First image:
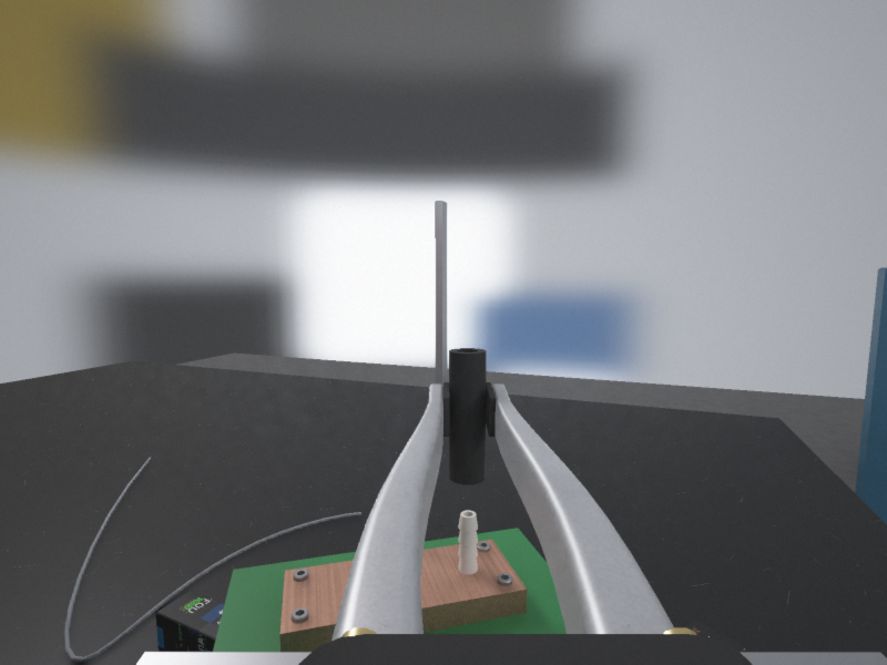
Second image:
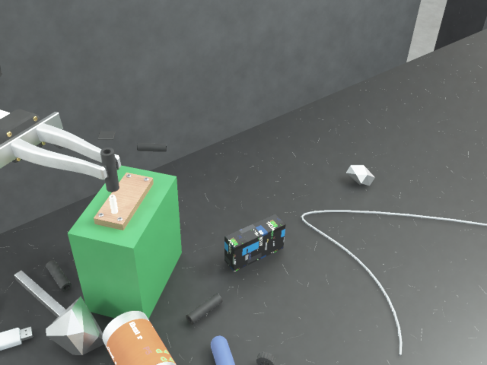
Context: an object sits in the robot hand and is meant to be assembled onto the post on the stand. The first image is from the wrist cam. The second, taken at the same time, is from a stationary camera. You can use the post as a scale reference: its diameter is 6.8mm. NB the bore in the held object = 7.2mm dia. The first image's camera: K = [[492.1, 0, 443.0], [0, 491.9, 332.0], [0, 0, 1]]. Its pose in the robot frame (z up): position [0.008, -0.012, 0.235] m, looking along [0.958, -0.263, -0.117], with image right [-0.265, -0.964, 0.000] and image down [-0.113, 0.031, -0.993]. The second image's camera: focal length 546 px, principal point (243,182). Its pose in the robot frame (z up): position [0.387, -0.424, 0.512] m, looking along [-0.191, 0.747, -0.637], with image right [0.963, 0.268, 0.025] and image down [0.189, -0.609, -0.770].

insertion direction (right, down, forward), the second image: [-0.02, 0.77, 0.64]
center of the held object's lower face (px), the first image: (467,477)

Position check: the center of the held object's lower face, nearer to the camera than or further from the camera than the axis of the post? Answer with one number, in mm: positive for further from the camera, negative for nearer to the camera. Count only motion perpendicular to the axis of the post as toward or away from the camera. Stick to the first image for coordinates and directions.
2.7

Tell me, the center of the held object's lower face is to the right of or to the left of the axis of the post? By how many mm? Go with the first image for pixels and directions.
0.5 mm left
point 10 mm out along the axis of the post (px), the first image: (468,486)
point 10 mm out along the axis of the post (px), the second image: (110,188)
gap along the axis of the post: 11.8 mm
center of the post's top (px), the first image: (468,514)
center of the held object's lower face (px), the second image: (112,188)
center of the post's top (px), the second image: (112,196)
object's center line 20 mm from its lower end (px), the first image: (467,421)
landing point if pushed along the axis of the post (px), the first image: (467,510)
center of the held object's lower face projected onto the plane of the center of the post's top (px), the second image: (114,197)
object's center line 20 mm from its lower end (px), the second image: (110,172)
